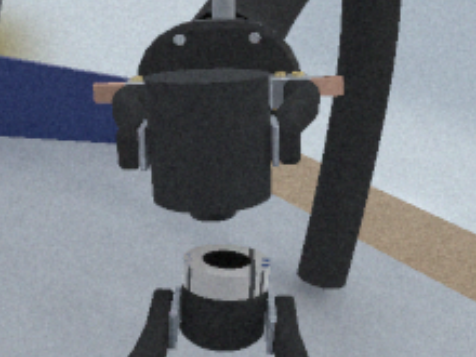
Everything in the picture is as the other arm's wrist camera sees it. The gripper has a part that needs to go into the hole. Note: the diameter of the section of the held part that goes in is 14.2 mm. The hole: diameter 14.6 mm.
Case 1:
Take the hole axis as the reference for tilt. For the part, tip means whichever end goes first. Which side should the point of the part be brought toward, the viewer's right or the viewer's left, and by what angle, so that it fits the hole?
The viewer's left, 6°
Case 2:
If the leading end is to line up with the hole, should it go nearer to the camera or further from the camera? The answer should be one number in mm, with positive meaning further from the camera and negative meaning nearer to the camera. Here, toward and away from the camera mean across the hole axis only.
-4.6
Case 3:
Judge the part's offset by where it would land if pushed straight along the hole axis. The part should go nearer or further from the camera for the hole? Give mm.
Nearer, 4.6 mm.
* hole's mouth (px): x=226, y=259
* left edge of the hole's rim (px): x=201, y=257
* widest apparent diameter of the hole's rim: 49 px
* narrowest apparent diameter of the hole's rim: 18 px
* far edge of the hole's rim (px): x=226, y=250
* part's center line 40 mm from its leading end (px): x=206, y=77
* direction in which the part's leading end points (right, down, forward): [0.03, 0.95, 0.30]
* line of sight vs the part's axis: 71 degrees
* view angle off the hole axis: 68 degrees
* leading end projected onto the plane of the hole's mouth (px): x=211, y=252
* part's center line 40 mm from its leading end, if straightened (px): x=221, y=77
